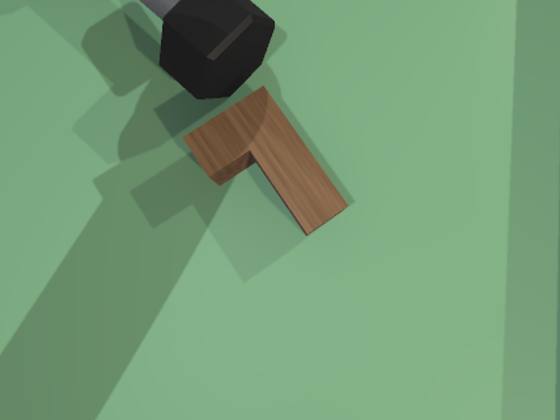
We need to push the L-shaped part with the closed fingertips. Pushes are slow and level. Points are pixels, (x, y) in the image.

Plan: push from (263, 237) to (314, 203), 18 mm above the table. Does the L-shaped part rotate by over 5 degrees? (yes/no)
yes
